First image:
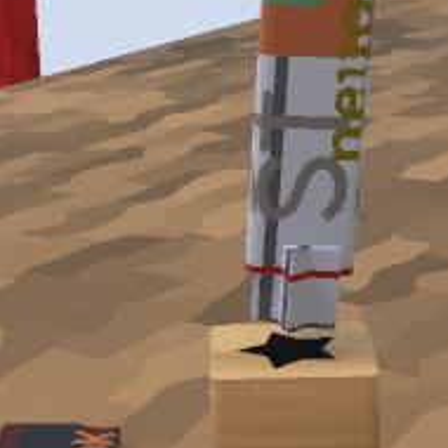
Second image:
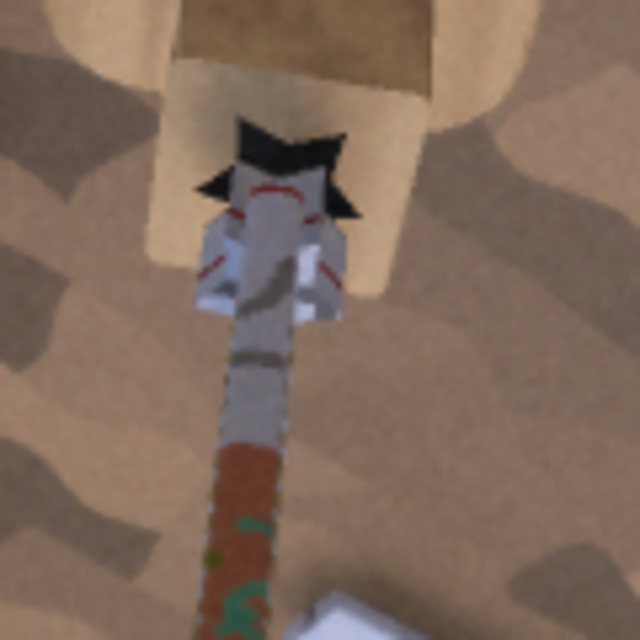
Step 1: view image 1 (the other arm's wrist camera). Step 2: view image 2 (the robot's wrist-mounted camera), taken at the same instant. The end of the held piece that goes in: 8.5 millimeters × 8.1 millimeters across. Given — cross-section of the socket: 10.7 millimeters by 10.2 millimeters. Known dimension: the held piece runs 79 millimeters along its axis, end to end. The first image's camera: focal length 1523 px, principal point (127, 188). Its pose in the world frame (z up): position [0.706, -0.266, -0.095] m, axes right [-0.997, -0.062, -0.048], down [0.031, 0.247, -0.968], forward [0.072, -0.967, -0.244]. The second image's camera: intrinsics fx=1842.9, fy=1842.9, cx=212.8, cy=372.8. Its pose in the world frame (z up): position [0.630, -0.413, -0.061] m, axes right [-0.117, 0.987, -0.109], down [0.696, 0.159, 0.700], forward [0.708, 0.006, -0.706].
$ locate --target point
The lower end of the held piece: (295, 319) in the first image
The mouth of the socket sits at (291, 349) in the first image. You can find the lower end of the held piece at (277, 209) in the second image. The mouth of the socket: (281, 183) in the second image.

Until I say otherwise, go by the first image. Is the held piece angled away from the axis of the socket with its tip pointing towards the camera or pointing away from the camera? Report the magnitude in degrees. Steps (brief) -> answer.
Tip at (295, 319)
20 mm back along its center line: (309, 123)
If it were straight, that would be at (290, 122)
The difference has a component of 0.5 px towards the camera
At about 2.15 px/mm, that's 0.5 / 2.15 = 0.2 mm
Its tail end leans asin(0.2 / 20) = 1° that way, so its tip points away from the camera
Answer: away, 1 degree

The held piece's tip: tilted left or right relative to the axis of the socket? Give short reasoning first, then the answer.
Tip at (295, 319)
20 mm back along its center line: (309, 123)
If it were straight, that would be at (290, 122)
The difference has a component of 18.1 px right
At about 10.49 px/mm, that's 18.1 / 10.49 = 1.7 mm
Its tail end leans asin(1.7 / 20) = 5° that way, so its tip points left
Answer: left
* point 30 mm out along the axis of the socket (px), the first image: (284, 51)
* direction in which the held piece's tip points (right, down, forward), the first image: [-0.04, 0.96, 0.26]
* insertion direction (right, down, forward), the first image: [0.05, 0.97, 0.24]
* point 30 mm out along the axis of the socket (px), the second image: (231, 563)
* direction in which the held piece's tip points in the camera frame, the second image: [0.09, -0.64, 0.76]
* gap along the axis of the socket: 3.1 mm
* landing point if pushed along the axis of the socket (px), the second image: (281, 176)
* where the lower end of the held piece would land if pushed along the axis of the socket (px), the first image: (295, 349)

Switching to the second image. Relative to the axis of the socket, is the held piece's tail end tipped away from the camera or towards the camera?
towards

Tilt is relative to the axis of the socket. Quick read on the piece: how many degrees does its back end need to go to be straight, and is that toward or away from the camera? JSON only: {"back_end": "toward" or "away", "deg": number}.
{"back_end": "away", "deg": 5}
